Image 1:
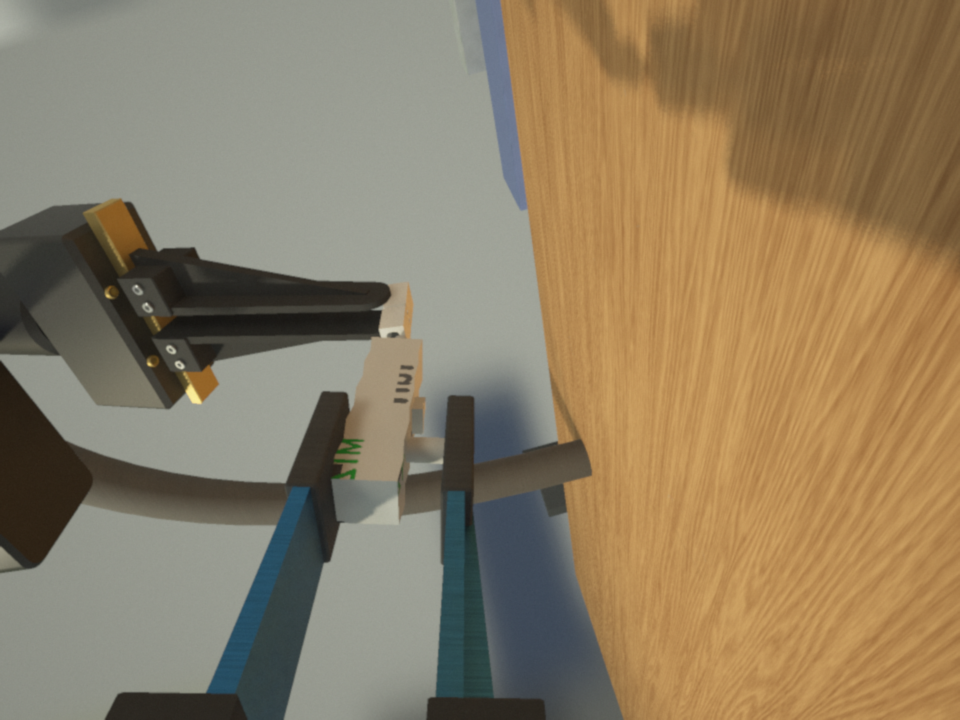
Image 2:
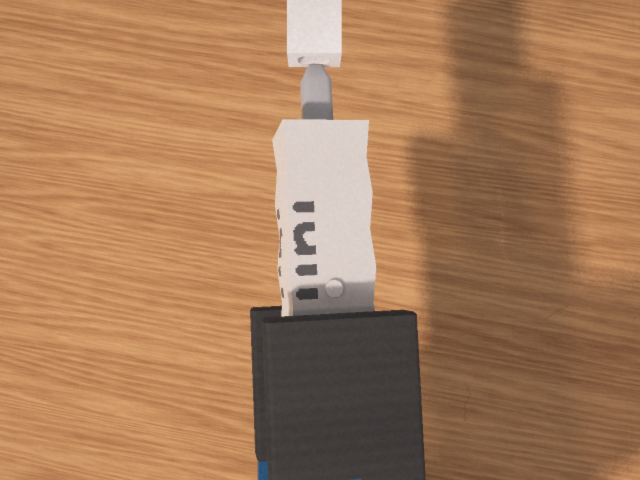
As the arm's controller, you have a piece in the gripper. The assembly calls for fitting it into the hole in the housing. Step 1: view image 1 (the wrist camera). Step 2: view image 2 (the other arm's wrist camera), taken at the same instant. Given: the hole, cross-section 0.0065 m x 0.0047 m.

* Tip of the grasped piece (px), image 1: (402, 338)
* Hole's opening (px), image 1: (394, 339)
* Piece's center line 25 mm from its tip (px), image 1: (393, 380)
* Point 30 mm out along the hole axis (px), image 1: (386, 393)
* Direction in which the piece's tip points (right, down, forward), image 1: [0.00, -0.55, 0.83]
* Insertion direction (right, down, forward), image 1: [-0.05, -0.58, 0.81]
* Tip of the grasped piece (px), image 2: (315, 66)
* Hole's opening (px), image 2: (314, 60)
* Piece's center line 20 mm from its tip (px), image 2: (319, 164)
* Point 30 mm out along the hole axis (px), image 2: (314, 213)
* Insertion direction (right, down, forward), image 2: [0.00, -1.00, 0.02]
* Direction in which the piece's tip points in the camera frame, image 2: [-0.04, -1.00, 0.06]
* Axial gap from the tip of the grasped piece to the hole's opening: 0.2 mm
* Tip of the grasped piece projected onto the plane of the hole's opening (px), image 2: (315, 65)
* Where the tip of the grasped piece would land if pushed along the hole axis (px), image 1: (402, 338)
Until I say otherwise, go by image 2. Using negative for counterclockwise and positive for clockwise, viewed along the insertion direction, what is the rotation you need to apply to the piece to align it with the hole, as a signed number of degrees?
-11°
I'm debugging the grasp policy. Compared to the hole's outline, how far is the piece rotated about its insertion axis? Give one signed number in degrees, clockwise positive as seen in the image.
11°
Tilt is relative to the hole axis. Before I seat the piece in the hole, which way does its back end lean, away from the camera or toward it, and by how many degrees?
Toward the camera, by 2 degrees.
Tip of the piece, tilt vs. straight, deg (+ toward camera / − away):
-2°
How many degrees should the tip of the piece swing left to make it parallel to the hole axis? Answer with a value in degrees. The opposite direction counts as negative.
-2
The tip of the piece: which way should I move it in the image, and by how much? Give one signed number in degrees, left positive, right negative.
-2°
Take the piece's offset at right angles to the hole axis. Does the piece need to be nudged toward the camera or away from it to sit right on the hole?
Toward it
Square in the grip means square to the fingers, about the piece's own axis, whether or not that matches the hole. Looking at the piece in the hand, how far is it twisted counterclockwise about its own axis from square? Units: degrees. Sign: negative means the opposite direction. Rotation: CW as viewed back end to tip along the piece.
-1
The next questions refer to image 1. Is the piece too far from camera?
No
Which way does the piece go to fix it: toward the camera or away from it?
Away from the camera, 1.1 mm.
